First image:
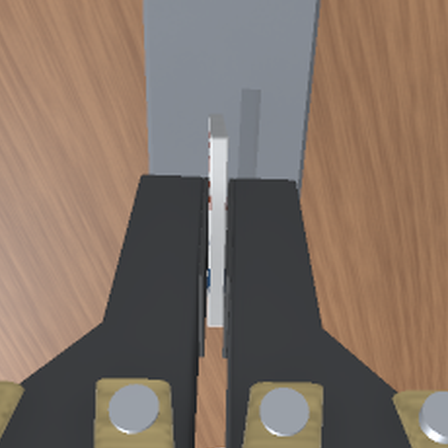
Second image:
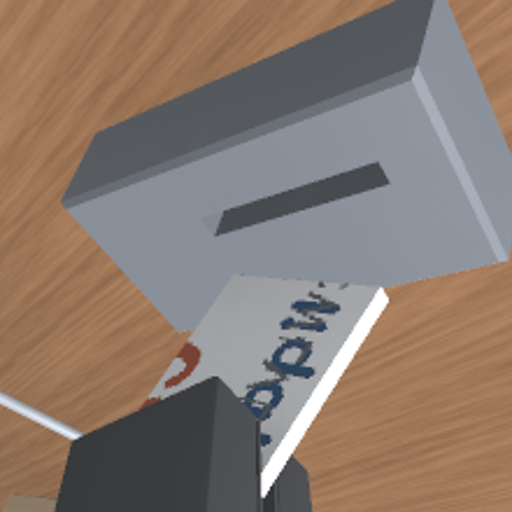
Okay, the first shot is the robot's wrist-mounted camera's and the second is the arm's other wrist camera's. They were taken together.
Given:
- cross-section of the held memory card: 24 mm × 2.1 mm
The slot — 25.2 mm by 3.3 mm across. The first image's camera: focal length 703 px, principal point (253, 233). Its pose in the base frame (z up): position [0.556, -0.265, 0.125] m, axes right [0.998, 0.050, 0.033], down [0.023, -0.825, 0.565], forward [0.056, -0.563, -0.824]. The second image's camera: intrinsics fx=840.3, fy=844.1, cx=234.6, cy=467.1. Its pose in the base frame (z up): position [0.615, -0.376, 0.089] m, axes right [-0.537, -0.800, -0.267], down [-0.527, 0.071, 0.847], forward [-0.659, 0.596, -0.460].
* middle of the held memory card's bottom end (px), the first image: (214, 186)
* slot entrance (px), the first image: (247, 156)
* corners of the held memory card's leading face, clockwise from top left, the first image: (209, 113), (222, 114), (219, 255), (207, 255)
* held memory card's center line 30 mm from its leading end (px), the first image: (217, 231)
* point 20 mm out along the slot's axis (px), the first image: (251, 218)
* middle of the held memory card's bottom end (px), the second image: (305, 285)
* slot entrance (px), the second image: (289, 202)
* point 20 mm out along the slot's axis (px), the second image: (245, 332)
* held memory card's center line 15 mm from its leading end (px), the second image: (238, 385)
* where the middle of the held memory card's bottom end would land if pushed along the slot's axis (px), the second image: (321, 233)
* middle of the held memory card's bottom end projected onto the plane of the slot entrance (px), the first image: (215, 162)
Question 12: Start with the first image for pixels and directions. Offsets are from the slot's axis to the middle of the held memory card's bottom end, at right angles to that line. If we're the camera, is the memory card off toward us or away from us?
away from us
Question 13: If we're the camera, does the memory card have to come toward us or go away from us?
toward us
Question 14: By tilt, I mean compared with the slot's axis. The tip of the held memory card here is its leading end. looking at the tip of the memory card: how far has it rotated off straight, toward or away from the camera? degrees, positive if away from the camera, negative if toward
+20°
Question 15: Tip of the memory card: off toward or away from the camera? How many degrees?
Away, 20°
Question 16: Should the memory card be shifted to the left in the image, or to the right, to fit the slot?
It should be shifted to the right.
